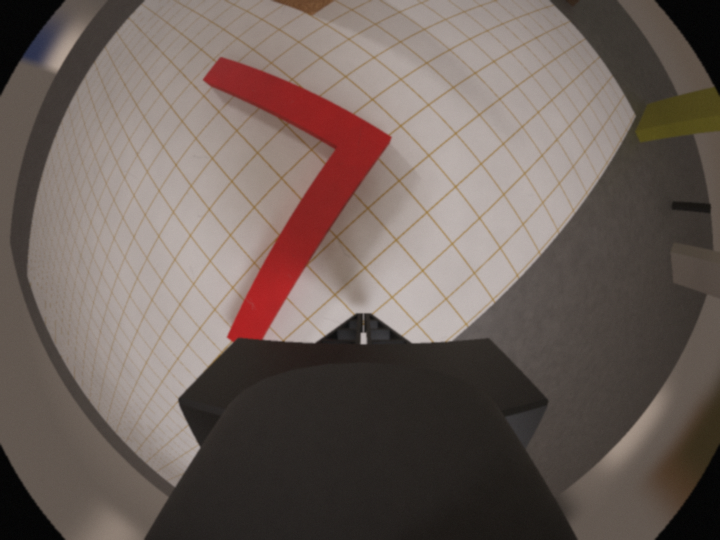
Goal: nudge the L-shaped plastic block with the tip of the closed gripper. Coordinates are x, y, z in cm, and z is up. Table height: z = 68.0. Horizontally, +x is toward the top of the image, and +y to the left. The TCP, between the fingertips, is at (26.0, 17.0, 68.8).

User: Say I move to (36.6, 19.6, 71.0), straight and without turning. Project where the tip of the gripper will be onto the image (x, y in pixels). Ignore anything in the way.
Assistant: (312, 132)

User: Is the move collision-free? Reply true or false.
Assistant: true

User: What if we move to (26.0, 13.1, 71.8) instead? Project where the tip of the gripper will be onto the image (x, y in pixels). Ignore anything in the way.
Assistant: (436, 336)

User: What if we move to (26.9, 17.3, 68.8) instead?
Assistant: (358, 303)
